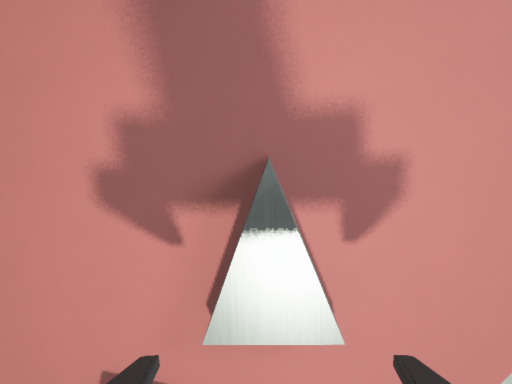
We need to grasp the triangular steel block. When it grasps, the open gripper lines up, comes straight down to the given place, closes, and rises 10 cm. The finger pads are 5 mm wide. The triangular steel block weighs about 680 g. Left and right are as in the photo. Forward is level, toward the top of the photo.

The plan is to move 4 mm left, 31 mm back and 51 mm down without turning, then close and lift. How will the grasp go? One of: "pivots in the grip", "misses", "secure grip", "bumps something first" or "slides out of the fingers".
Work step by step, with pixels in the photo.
Open fingertips: (189, 339) and (343, 338)
Their height above the table: 12 mm
Way in: clear.
Between the pads: nothing. They close 4 mm to the side of it.
Answer: misses

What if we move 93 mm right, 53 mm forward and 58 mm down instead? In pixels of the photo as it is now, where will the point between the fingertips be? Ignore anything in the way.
(453, 192)

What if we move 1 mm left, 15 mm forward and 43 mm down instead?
(271, 270)

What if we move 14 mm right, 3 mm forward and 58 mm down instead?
(297, 277)

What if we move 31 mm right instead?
(359, 362)

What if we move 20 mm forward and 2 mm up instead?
(274, 316)

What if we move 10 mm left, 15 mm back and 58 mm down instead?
(253, 305)
